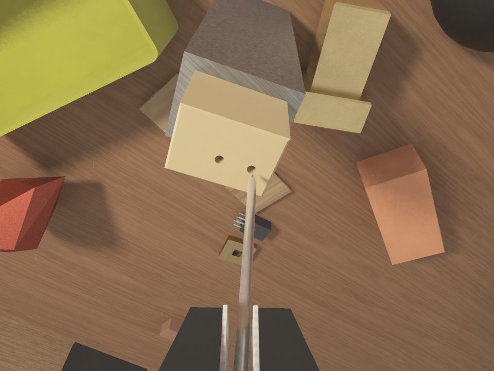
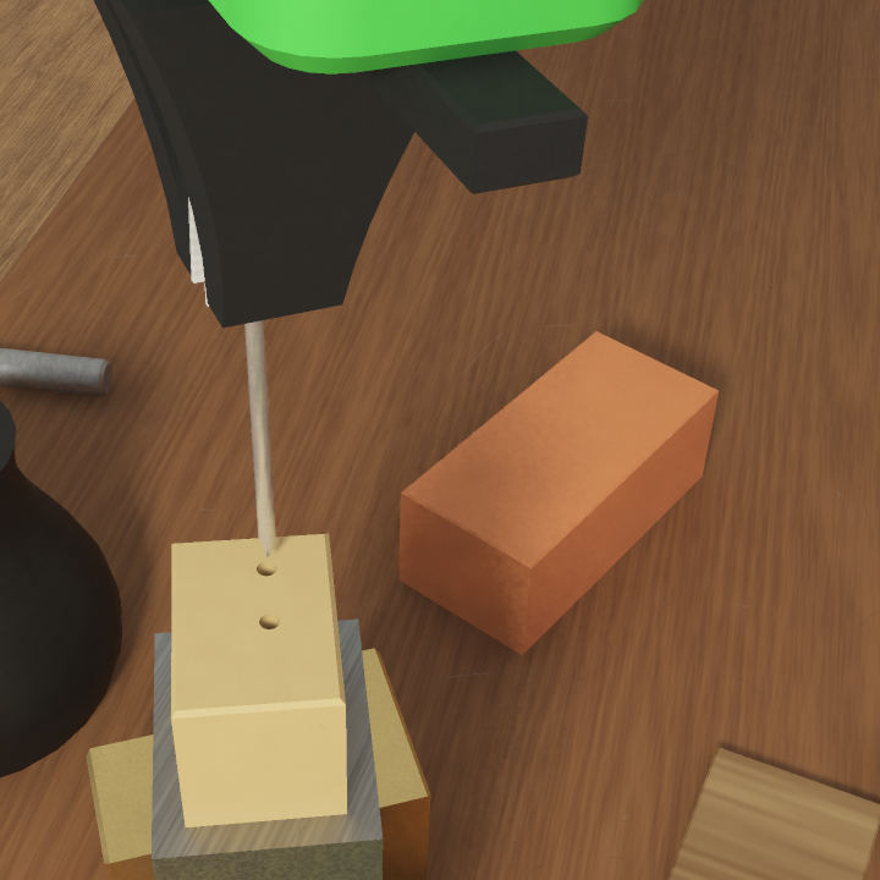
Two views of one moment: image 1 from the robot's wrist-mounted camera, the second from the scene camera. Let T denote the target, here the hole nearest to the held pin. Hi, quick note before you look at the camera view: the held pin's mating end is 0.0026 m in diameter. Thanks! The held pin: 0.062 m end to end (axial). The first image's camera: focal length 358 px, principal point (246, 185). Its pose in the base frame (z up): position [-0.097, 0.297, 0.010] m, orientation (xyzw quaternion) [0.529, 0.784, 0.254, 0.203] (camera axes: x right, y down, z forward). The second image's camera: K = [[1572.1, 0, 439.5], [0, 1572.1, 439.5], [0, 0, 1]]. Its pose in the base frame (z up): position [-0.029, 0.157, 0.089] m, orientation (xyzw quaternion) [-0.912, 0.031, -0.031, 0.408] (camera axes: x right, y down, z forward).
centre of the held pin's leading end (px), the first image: (252, 175)
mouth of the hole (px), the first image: (251, 169)
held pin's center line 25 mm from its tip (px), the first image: (249, 234)
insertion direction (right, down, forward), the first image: [0.05, -0.61, 0.79]
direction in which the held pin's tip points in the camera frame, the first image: [0.05, -0.61, 0.79]
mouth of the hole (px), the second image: (266, 568)
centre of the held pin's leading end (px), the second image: (268, 555)
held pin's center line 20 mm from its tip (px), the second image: (262, 454)
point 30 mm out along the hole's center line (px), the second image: (257, 413)
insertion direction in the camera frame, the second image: [-0.03, 0.75, 0.67]
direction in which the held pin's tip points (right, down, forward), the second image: [-0.03, 0.75, 0.67]
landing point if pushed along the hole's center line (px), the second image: (268, 565)
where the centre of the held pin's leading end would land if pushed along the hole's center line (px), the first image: (253, 171)
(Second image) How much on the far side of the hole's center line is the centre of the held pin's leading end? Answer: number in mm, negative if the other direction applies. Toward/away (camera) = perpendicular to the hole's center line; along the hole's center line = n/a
1
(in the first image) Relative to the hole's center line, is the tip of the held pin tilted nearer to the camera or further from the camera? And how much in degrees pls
0 degrees
